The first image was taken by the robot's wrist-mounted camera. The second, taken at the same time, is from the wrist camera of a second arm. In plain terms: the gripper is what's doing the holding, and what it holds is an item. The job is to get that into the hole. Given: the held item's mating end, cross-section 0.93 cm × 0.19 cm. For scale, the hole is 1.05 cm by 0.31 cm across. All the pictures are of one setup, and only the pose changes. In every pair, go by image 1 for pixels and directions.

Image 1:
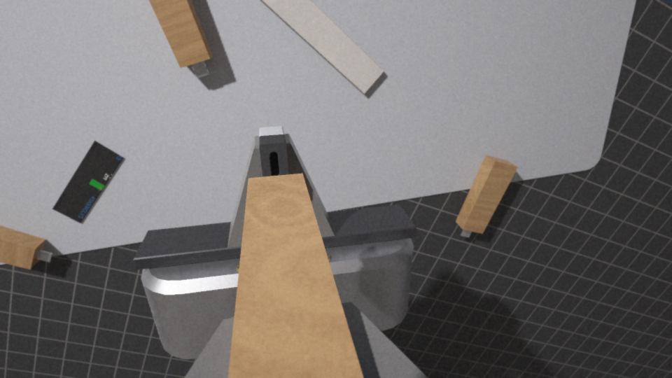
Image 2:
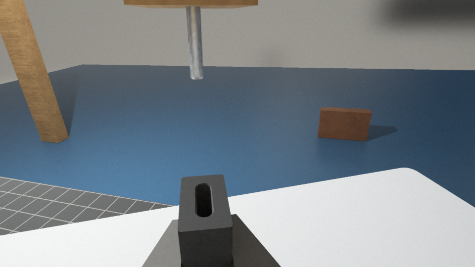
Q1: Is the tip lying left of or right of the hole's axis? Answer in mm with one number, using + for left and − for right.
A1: 0
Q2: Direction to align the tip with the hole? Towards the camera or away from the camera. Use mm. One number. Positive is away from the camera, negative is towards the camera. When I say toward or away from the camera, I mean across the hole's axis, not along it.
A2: 0
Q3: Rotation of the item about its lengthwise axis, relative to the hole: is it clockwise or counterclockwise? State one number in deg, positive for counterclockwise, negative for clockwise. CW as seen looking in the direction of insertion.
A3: 0.0
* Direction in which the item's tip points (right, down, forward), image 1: [-0.16, -0.42, 0.89]
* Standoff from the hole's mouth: 25 mm

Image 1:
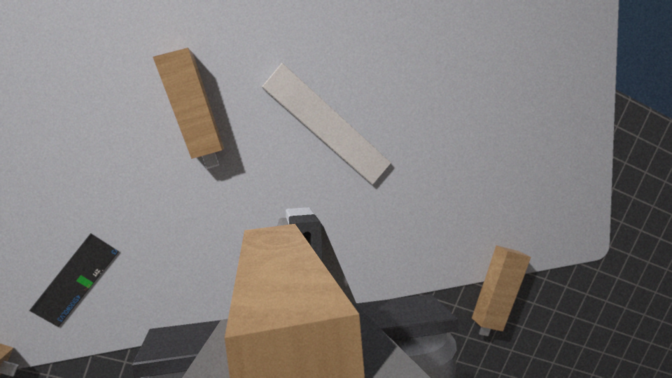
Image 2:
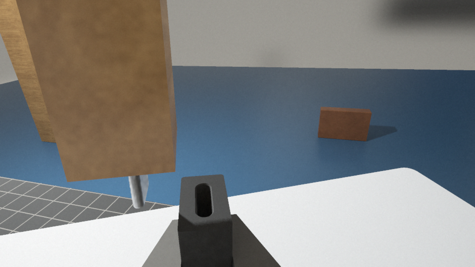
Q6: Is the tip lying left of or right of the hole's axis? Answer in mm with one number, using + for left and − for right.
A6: 12
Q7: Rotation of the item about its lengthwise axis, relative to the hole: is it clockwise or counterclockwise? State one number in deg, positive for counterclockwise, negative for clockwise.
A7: 2.9
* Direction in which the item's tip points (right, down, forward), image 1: [-0.20, -0.09, 0.98]
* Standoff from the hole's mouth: 2 mm

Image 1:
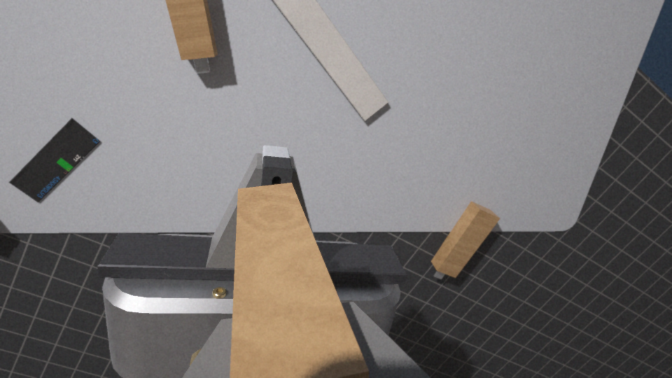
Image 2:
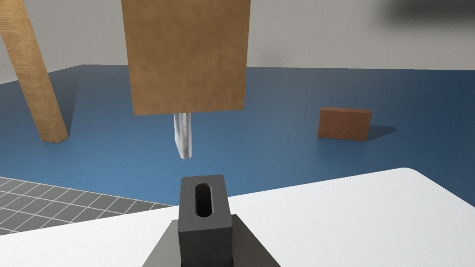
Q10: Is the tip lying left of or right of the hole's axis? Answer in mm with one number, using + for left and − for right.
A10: 3
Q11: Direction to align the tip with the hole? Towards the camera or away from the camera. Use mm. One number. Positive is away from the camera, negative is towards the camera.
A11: 0
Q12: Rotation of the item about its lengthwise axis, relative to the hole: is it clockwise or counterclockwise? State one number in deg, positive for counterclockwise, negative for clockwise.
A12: 10.7
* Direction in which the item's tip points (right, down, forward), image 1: [-0.21, -0.36, 0.91]
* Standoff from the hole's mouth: 12 mm

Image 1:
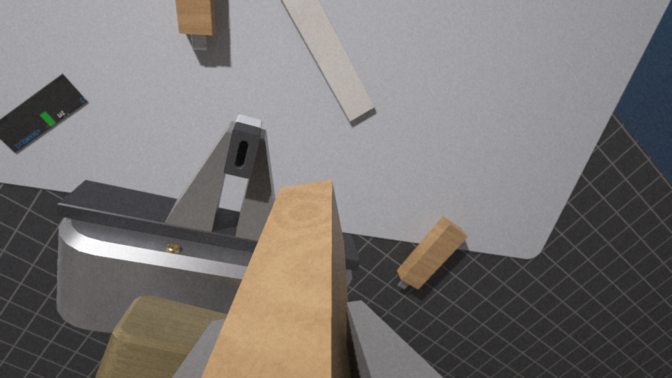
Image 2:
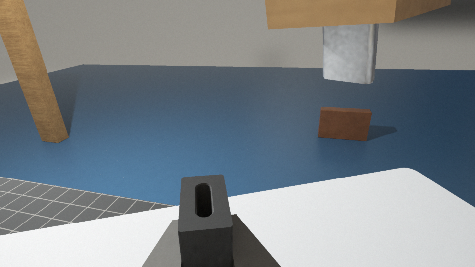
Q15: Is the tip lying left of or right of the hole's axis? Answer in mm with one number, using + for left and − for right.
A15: -24
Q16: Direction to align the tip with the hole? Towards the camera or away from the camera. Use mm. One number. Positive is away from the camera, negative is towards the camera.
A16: -8
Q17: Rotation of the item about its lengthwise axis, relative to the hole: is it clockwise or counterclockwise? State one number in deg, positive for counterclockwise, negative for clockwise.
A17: 27.5
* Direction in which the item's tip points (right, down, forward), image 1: [0.02, -0.37, 0.93]
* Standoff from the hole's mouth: 24 mm

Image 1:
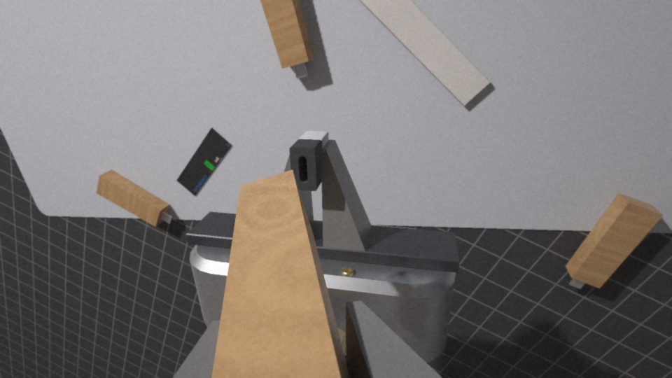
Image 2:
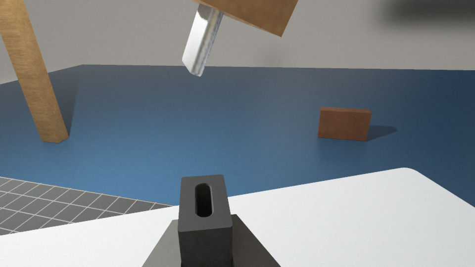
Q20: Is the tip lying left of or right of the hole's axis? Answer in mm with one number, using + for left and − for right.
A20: 1
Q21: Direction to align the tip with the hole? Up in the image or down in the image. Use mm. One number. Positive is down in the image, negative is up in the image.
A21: 1
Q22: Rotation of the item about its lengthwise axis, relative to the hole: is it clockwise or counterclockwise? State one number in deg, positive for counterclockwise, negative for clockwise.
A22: 12.5
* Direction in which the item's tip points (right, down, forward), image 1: [-0.16, -0.42, 0.89]
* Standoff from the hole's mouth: 26 mm

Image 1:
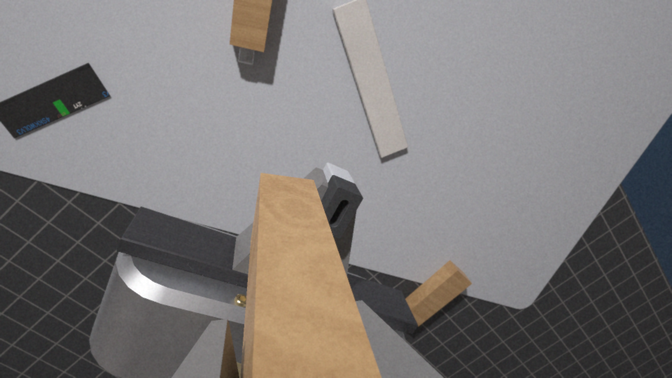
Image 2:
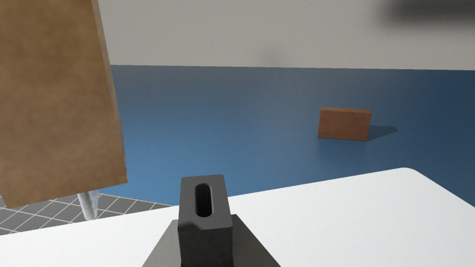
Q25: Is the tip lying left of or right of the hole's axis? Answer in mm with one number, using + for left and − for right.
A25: 17
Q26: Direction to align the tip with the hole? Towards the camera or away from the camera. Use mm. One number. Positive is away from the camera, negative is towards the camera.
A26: 13
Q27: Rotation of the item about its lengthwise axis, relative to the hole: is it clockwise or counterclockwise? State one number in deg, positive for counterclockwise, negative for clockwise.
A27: 15.0
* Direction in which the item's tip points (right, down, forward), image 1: [-0.15, -0.42, 0.89]
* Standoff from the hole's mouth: 1 mm
